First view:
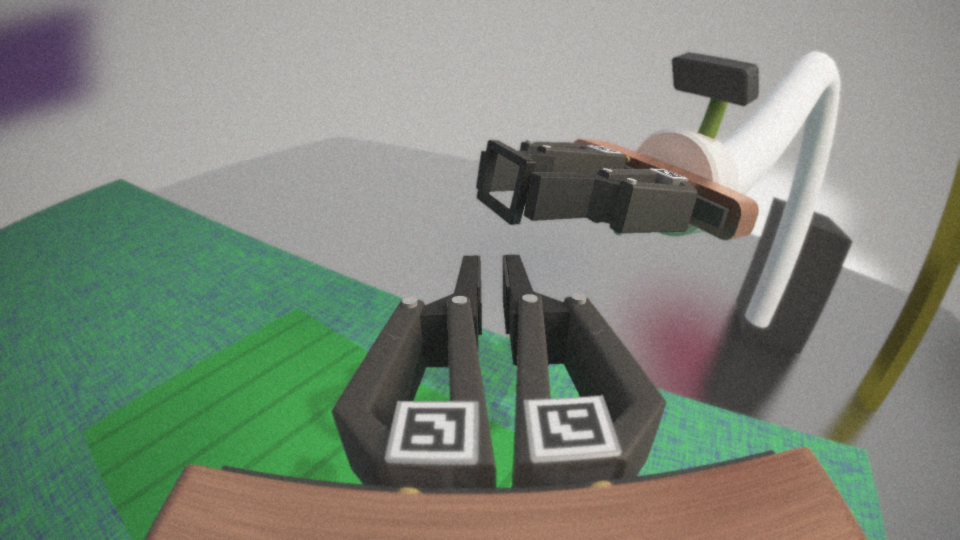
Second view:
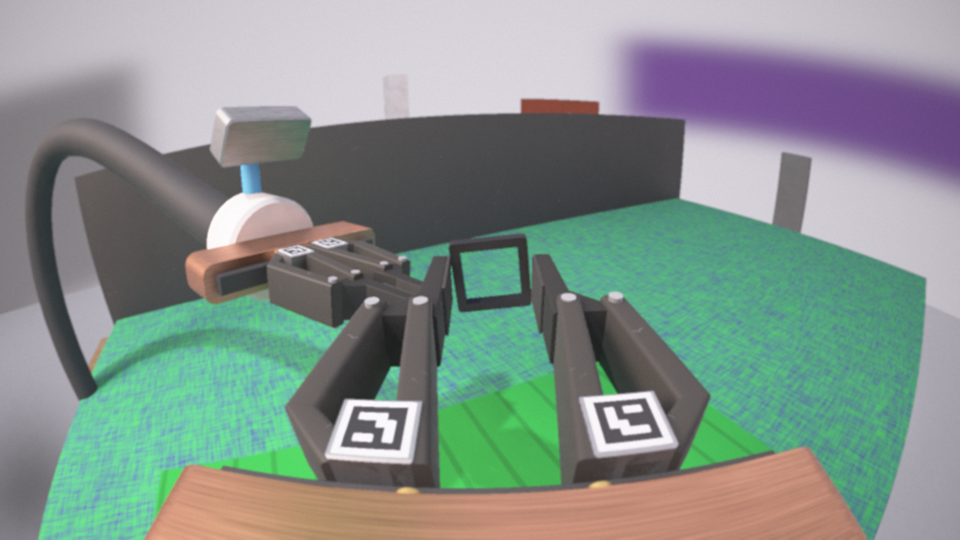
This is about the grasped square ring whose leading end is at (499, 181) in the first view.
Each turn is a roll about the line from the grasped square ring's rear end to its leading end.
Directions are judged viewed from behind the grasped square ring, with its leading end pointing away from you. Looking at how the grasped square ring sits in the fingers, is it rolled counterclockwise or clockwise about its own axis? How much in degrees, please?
counterclockwise, 5°
